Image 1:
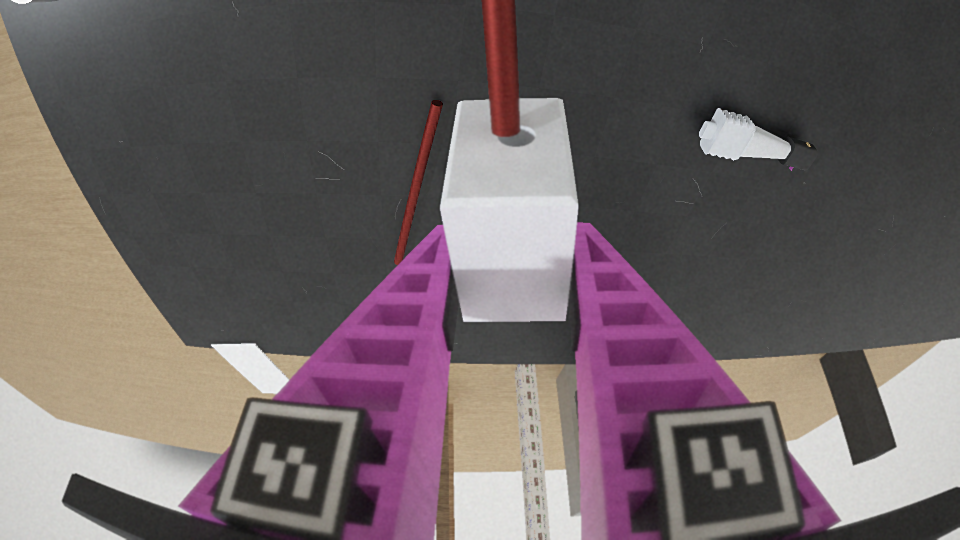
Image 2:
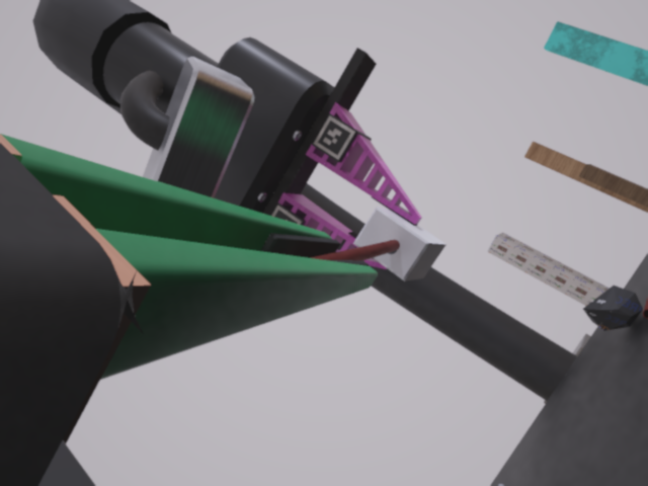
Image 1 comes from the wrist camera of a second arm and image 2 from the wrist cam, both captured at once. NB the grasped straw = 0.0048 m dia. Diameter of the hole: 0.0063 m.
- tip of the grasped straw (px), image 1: (505, 130)
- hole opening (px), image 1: (516, 135)
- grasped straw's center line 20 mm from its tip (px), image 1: (499, 13)
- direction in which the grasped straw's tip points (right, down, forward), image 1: [0.07, 0.72, 0.69]
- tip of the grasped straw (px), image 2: (394, 245)
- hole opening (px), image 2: (390, 247)
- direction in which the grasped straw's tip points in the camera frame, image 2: [0.34, -0.05, 0.94]
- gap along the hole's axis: 0 mm
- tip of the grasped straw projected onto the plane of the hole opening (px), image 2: (394, 245)
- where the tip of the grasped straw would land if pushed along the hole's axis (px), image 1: (505, 132)

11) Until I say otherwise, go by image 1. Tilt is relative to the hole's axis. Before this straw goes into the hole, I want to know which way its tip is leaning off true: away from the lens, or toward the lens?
Toward the lens

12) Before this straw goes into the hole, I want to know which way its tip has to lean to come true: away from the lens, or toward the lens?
Away from the lens

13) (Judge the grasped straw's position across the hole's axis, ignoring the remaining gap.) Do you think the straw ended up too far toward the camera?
No

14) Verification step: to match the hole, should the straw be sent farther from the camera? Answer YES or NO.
NO

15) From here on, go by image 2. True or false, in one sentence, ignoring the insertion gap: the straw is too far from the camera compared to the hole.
False, it is not too far from the camera.

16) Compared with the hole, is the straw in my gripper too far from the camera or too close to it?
It's too close to the camera.
